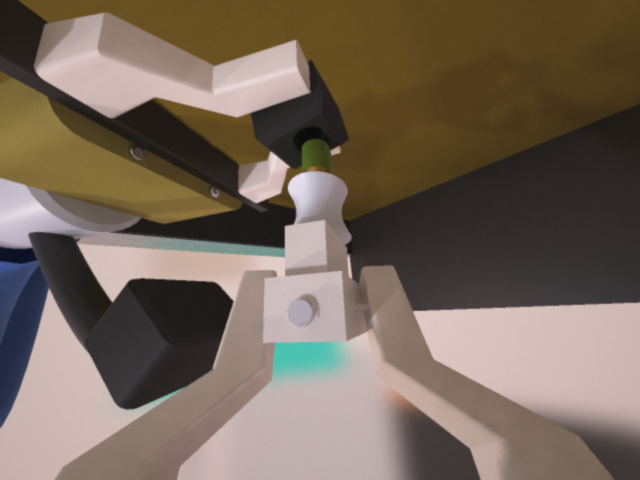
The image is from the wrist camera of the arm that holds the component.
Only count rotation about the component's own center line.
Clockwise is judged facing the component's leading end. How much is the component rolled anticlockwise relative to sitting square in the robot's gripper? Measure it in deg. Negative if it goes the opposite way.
-18
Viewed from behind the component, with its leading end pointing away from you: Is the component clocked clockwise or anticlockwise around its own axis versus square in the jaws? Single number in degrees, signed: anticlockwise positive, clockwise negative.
+18
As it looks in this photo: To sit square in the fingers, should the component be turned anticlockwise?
no
